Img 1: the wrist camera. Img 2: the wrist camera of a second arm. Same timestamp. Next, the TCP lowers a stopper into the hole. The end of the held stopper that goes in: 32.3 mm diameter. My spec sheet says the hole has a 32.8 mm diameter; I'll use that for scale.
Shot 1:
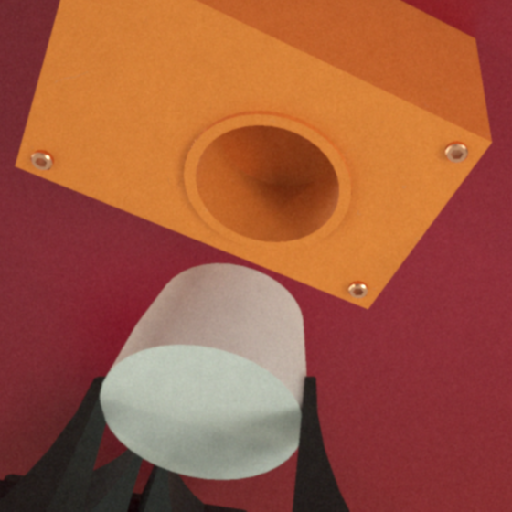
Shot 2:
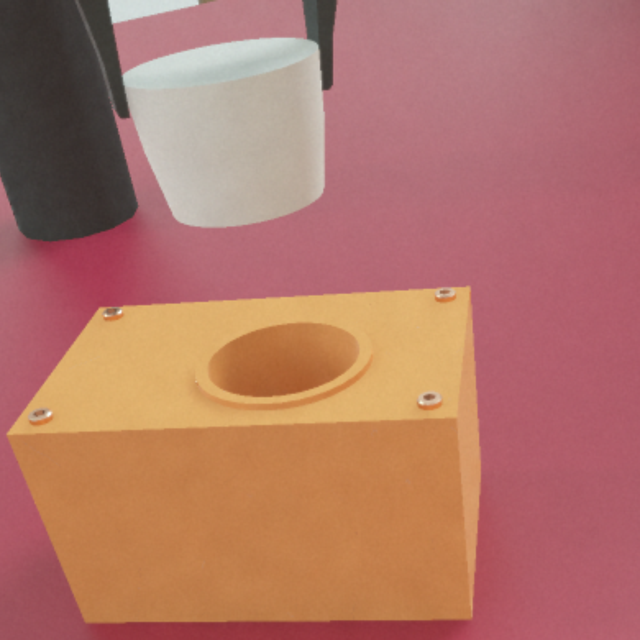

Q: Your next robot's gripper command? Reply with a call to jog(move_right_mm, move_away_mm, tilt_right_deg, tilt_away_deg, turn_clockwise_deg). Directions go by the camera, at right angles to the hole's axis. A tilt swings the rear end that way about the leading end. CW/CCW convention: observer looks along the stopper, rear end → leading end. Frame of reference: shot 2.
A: jog(0.7, 6.2, 1, -2, 0)
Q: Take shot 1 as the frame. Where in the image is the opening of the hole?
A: (267, 187)
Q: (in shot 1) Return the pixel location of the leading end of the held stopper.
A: (230, 319)
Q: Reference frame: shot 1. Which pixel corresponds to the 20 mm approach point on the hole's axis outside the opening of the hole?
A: (251, 244)
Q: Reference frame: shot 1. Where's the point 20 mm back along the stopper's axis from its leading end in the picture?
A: (206, 402)
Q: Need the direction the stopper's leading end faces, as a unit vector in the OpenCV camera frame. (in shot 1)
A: [0.07, -0.56, 0.83]
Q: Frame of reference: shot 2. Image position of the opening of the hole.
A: (283, 357)
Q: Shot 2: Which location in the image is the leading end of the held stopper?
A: (248, 199)
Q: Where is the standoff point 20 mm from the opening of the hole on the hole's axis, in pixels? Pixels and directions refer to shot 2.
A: (265, 267)
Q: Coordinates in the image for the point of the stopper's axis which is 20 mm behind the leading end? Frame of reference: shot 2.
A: (223, 81)
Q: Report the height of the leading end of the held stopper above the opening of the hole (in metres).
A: 0.035 m
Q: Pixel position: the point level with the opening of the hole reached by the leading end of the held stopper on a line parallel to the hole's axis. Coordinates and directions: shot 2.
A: (282, 371)
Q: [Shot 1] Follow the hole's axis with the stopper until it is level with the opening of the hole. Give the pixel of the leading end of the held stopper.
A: (261, 207)
